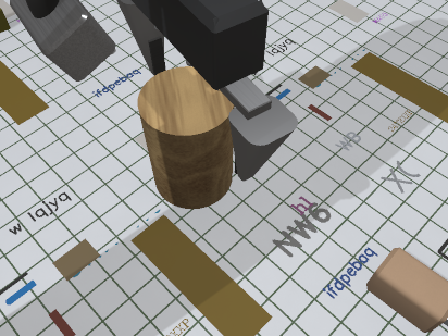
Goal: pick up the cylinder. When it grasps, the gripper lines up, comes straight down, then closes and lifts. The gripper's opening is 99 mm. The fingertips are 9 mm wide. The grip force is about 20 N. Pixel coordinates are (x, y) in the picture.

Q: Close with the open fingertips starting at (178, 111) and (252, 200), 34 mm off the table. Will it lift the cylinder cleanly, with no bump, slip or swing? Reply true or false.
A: true
